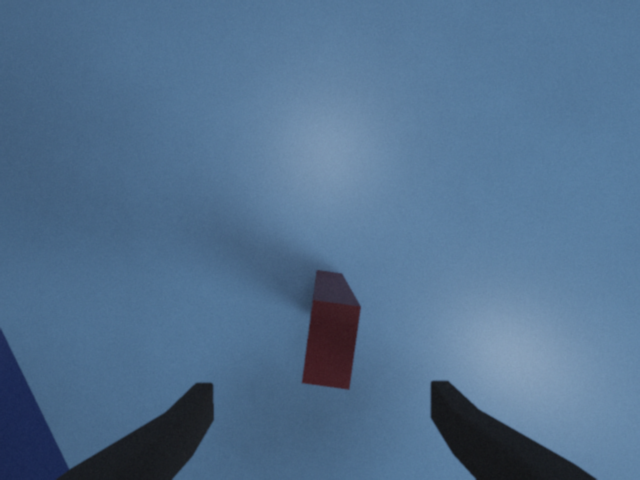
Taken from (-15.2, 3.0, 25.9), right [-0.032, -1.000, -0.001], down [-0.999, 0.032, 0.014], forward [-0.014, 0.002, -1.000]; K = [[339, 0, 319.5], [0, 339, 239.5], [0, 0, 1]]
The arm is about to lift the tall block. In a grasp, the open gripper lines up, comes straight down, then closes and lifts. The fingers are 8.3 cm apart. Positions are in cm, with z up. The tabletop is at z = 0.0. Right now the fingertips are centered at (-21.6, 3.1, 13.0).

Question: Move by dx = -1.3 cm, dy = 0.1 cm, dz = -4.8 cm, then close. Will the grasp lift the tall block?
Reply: No
